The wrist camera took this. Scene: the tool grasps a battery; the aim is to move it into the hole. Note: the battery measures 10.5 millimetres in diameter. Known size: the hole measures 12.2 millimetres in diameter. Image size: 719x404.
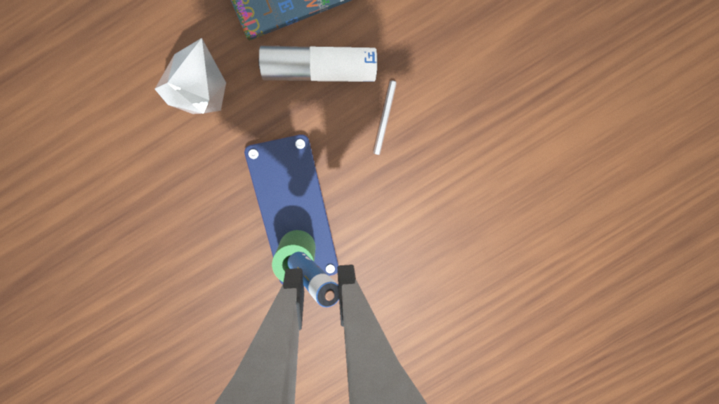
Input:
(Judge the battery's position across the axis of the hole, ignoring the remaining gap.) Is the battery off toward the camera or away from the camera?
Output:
toward the camera
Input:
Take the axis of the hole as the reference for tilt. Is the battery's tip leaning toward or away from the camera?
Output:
It's leaning away from the camera.
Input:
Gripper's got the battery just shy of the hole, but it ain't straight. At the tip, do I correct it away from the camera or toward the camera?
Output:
Toward
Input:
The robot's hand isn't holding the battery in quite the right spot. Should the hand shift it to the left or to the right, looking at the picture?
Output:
It should shift it to the left.
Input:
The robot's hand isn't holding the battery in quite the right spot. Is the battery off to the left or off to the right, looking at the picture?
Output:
It's off to the right.
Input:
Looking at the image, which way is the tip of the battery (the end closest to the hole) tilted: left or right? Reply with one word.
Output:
left
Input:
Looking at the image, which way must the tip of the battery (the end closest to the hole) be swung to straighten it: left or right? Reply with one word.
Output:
right
